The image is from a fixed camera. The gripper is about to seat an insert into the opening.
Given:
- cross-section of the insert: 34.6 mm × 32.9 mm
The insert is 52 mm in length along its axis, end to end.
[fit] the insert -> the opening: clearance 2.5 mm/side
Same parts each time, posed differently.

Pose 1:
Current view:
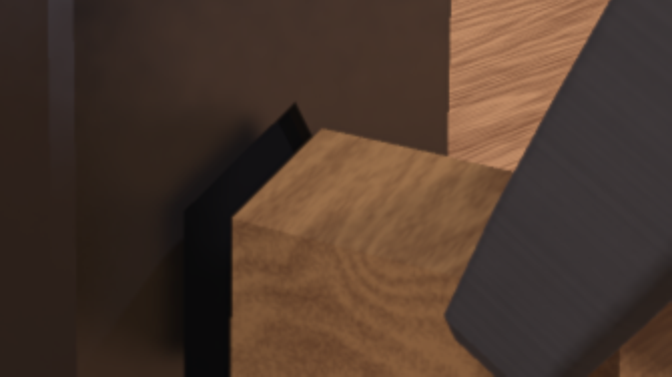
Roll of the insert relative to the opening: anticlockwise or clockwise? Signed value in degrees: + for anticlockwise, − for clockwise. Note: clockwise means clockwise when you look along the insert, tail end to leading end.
0
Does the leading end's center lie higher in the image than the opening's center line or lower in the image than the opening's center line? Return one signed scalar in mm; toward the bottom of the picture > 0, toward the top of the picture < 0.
-1.5
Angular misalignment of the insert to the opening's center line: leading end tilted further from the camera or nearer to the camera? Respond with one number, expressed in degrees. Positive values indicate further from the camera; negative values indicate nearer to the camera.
0
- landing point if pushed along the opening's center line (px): (262, 256)
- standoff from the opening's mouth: 5.3 mm

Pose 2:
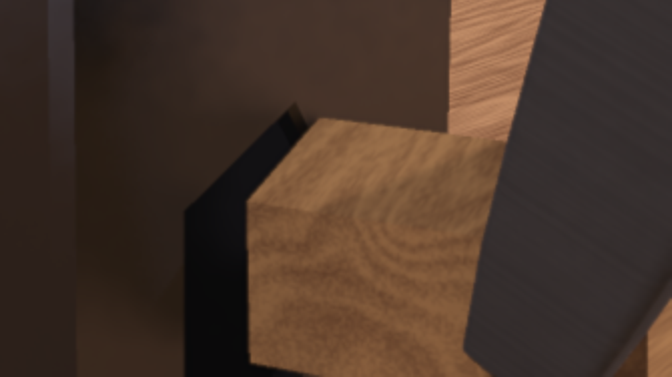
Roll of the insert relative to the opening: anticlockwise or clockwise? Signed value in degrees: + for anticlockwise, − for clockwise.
-3
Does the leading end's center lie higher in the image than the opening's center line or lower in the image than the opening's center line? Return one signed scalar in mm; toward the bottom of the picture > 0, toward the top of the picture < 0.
-3.3
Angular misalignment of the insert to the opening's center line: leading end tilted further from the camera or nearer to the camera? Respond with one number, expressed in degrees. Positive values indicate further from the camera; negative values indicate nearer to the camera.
-4
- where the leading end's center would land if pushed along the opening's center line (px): (290, 250)
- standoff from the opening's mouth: 1.9 mm

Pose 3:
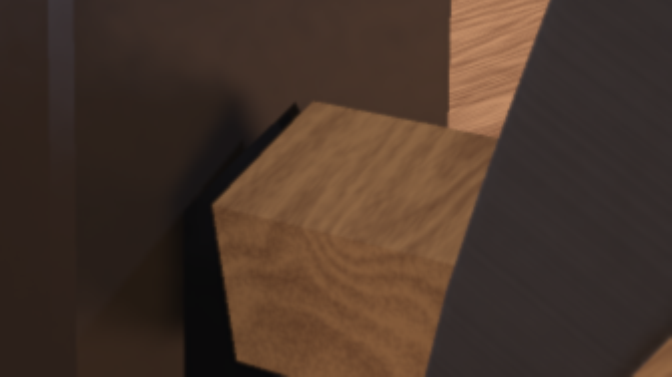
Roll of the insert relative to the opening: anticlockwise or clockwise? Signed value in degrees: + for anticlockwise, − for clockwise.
+7
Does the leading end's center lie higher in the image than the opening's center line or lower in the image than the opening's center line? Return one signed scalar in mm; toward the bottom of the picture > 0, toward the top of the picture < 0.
-4.9
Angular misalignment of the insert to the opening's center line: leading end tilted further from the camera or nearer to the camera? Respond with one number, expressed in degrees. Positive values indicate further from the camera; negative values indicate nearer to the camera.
+10
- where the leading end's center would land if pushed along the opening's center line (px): (260, 229)
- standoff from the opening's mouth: 6.4 mm

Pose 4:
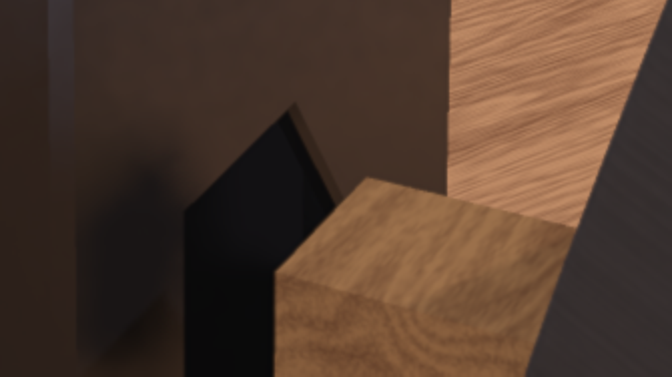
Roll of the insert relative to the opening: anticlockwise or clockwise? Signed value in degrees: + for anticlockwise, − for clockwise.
0
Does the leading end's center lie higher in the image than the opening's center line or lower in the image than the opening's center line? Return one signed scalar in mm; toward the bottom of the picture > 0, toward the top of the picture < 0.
+3.5
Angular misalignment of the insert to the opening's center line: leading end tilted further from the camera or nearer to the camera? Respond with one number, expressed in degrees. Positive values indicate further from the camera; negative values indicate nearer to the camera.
0
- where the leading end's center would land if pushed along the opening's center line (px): (237, 290)
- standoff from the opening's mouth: 15.3 mm

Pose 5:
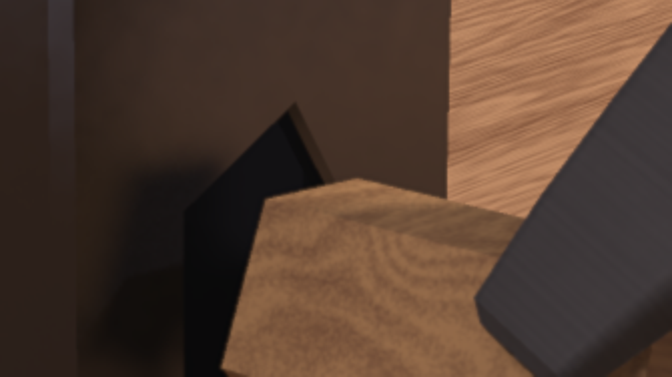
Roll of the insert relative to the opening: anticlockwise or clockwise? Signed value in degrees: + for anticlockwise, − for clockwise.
-26
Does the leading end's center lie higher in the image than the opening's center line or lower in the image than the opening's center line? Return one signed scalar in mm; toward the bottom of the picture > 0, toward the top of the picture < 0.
+2.7
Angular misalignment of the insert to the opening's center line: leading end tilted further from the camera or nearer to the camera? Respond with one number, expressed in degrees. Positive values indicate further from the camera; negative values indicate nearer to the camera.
0
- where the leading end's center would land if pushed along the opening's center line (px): (234, 283)
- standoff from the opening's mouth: 10.2 mm

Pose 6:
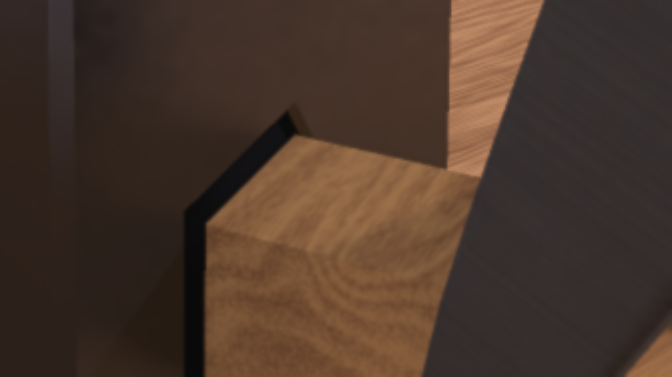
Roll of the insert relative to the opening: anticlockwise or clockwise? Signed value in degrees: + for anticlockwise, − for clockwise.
0
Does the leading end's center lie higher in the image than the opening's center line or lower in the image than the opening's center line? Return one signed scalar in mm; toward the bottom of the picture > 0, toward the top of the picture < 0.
0.0
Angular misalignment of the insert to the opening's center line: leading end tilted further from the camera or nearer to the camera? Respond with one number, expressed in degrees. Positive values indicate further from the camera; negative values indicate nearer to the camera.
0
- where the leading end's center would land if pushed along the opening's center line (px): (264, 269)
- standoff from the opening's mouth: 0.9 mm

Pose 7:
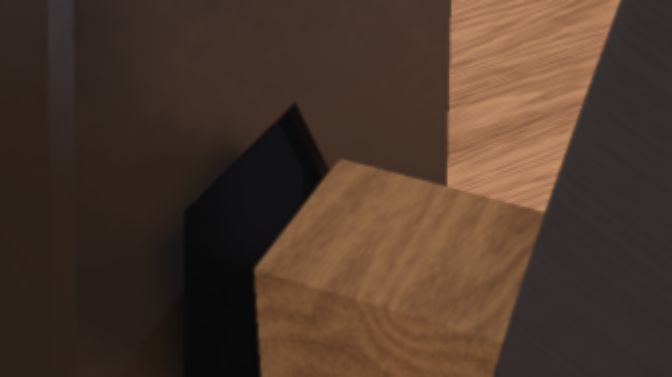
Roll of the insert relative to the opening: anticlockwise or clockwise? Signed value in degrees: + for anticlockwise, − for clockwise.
+8
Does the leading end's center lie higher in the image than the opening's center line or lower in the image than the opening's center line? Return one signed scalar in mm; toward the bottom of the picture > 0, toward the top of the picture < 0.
+1.1
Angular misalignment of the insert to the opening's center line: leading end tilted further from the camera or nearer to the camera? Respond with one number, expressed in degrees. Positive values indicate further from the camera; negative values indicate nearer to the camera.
-1
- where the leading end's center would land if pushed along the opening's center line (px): (274, 281)
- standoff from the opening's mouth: 7.3 mm

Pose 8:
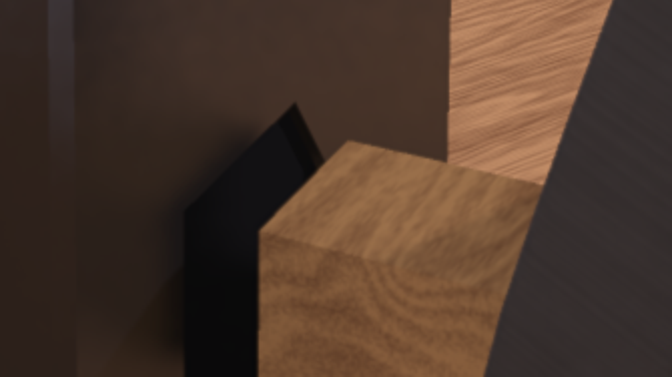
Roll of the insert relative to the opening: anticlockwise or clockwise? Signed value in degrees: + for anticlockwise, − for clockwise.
0
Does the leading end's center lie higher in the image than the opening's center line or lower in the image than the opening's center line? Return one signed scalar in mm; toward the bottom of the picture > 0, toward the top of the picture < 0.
-1.0
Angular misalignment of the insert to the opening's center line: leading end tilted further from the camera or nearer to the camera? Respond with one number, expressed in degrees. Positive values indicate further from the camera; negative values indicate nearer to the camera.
0
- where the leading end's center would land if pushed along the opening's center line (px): (274, 264)
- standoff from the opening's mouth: 7.4 mm
